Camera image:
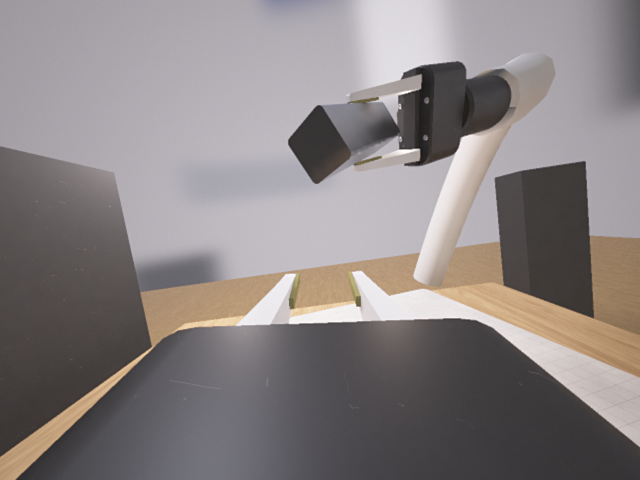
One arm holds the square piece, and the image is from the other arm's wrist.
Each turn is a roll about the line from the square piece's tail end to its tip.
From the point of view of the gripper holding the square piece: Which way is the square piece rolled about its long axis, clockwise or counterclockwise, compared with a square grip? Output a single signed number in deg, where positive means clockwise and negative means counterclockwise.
29.3
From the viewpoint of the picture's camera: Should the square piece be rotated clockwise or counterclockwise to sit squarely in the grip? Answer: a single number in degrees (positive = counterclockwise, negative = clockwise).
-29.3
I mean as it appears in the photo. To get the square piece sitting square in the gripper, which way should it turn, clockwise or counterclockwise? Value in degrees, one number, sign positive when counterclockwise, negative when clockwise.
-29.3
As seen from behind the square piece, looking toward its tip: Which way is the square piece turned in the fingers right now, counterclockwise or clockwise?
clockwise
